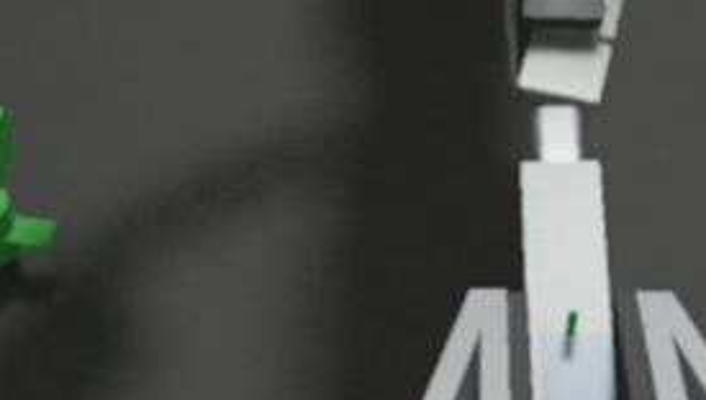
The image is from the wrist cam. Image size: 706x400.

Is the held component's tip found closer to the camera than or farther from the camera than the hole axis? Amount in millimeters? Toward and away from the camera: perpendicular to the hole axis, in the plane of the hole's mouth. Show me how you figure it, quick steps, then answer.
Leading end at (556,116), hole at (554,116)
Gap along the axis ≈ 2.9 mm
Pushed straight in, it lands at (560,96)
Its miss has a component of 21.1 px closer to the camera
Scale that way ≈ 5.72 px/mm
Offset = 21.1 / 5.72 = 3.7 mm
Answer: 3.7 mm closer
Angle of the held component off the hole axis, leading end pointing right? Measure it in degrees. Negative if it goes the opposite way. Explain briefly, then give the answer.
Leading end at (556,116)
30 mm back along its center line: (568,349)
If it were straight, that would be at (499,341)
The difference has a component of 69.3 px right
At about 9.71 px/mm, that's 69.3 / 9.71 = 7.1 mm
Its rear end leans asin(7.1 / 30) = 14° that way, so its leading end points left
Answer: -14
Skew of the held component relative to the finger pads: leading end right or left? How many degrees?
2° left
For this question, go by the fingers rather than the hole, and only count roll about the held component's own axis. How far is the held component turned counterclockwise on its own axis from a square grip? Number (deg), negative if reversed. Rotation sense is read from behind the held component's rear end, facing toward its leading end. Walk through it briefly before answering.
Across its leading end, its midline runs from (532,116) to (579,116)
Square in the fingers, that would run from (532,116) to (579,116)
So it's rolled about 0°
Answer: 0
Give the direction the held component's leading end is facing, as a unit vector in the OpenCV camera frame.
[-0.02, -0.90, 0.43]
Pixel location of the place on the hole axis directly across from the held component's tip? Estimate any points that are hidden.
(549,136)
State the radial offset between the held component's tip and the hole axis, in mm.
3.7
